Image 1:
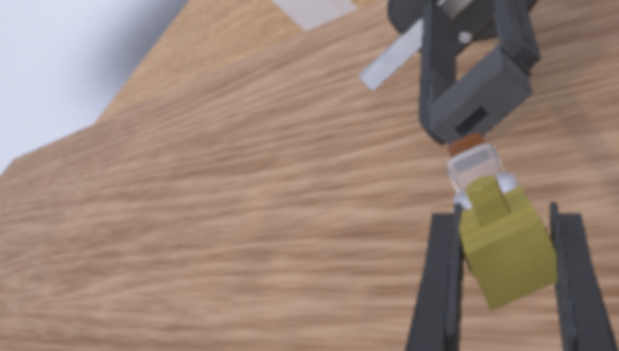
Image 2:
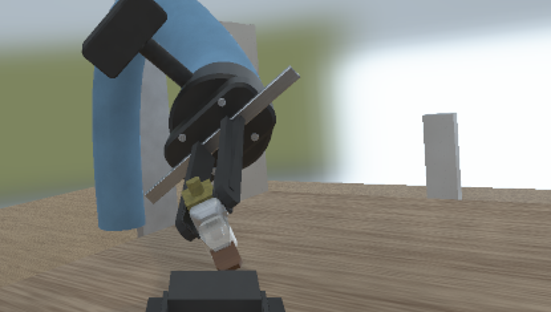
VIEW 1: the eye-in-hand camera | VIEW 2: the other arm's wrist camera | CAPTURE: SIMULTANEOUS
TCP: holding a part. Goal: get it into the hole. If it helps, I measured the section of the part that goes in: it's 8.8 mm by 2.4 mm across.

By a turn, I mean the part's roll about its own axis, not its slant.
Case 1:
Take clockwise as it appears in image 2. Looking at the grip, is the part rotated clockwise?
Yes
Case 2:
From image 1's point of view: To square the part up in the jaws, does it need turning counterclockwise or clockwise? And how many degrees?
21° clockwise
